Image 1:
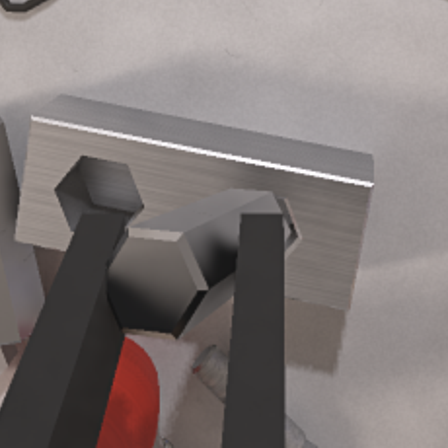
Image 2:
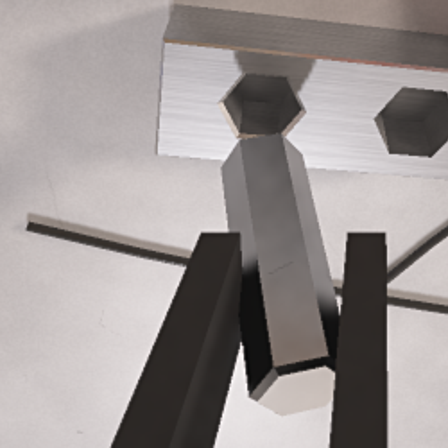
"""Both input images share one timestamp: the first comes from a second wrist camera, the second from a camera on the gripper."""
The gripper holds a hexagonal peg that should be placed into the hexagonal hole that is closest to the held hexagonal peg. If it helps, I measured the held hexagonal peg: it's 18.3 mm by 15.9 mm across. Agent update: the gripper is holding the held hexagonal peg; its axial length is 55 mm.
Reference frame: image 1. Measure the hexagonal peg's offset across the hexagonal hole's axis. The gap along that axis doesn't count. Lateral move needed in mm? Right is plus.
1.7 mm
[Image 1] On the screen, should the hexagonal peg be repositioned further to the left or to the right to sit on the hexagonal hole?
It should be repositioned further to the right.
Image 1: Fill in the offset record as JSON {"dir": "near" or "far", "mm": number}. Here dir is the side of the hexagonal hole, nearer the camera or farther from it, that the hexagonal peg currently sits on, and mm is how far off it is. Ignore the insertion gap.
{"dir": "near", "mm": 5.6}
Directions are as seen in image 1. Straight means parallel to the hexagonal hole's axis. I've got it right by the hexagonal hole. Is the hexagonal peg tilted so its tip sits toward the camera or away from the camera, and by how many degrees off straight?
Tip away from the camera, 11°
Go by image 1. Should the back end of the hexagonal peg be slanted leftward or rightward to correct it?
It should be slanted rightward.
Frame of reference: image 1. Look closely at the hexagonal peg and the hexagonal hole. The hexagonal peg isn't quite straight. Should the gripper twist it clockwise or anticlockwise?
clockwise
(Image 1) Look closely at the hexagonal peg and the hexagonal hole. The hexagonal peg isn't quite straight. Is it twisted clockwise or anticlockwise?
anticlockwise
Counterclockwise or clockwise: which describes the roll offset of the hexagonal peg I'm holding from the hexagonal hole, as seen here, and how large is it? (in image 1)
Counterclockwise, 9°.
